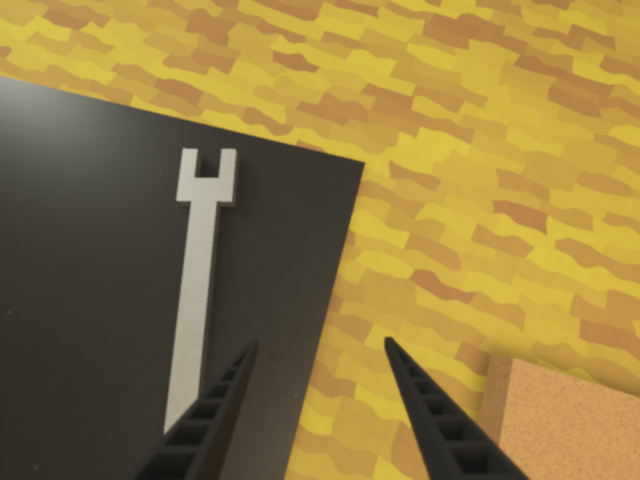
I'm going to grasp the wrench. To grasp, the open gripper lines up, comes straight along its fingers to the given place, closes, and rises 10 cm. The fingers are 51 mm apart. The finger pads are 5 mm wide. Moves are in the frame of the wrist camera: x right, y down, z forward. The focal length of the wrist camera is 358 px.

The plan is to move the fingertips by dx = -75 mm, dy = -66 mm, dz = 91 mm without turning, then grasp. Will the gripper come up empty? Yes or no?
No

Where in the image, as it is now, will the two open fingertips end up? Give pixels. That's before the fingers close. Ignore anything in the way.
(168, 204) and (245, 202)

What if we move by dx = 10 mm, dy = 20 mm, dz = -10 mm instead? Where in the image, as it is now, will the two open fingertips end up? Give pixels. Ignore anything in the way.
(281, 405) and (416, 402)
